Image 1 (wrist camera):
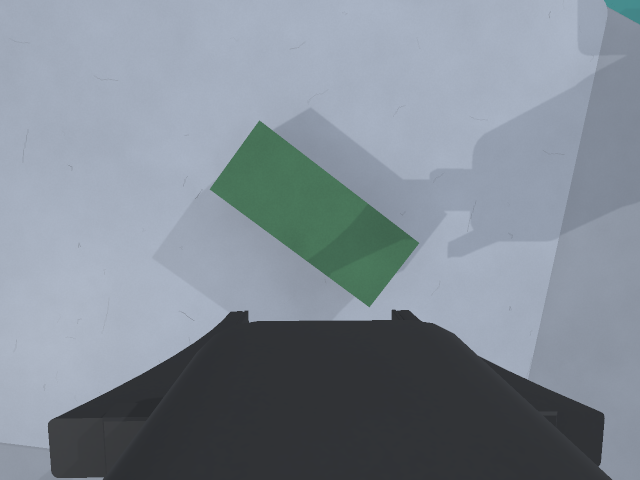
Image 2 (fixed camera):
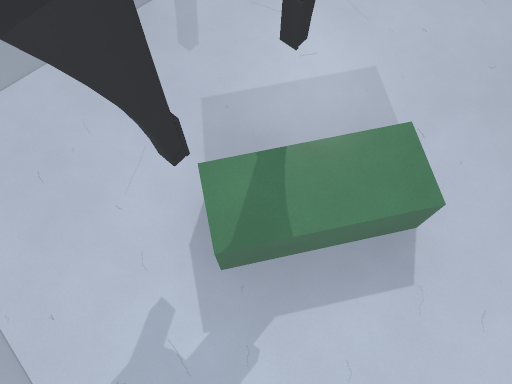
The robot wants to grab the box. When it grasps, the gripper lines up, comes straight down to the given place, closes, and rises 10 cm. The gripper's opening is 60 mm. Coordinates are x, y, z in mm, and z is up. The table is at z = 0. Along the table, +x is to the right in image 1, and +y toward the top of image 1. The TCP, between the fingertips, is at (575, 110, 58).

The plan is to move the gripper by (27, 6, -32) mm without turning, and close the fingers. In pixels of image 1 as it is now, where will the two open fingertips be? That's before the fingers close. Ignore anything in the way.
(312, 287) and (431, 287)

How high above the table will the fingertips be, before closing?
27 mm

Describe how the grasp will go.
It slips out as the fingers close.

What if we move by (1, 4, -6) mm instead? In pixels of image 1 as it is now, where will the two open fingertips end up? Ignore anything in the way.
(252, 307) and (389, 306)

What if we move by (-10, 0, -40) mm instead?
(242, 296) and (356, 295)

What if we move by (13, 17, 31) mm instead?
(272, 299) and (450, 298)

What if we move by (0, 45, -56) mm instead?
(263, 208) and (371, 209)

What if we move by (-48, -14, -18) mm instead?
(151, 338) and (280, 337)

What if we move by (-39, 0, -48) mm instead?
(190, 293) and (300, 292)

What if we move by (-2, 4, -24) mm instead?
(252, 295) and (376, 295)

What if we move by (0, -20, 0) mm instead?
(249, 366) and (390, 364)
